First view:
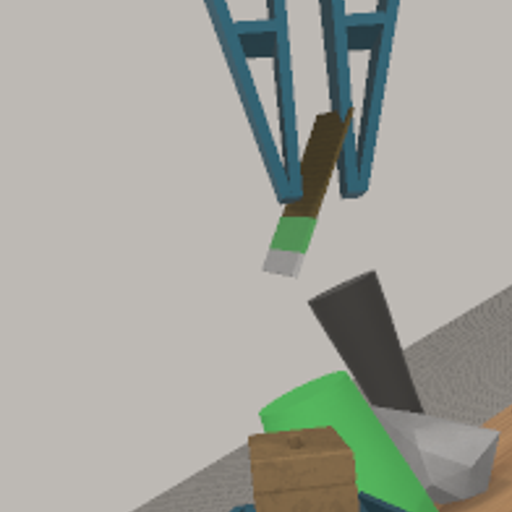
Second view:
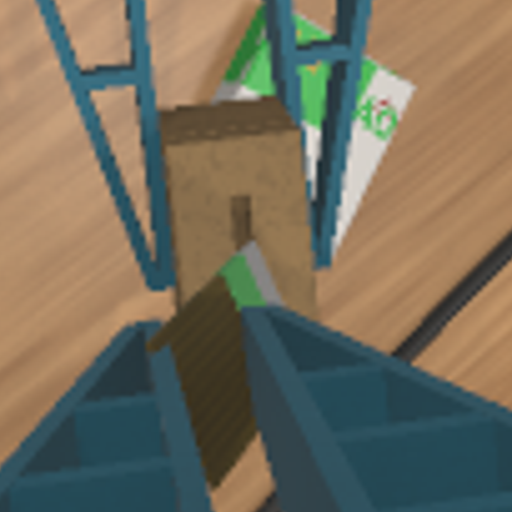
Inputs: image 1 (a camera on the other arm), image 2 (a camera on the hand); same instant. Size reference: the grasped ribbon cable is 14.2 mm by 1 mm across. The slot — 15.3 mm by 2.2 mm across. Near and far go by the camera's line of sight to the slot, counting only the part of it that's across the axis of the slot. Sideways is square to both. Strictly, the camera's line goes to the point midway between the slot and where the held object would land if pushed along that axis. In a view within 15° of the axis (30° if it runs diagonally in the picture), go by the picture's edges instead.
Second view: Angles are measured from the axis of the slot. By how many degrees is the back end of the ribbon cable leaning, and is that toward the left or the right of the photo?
24°, toward the left.
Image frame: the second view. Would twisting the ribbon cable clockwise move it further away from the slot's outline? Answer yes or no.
No
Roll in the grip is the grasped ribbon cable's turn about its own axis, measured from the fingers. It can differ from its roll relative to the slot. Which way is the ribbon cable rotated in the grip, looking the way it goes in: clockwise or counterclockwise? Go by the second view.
counterclockwise
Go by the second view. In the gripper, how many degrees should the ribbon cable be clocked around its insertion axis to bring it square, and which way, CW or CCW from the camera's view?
19° CW
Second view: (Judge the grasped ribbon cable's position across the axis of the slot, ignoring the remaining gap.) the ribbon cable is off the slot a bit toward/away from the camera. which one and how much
toward, 3.1 mm
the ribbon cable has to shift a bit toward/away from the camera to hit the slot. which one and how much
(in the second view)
away, 3.1 mm
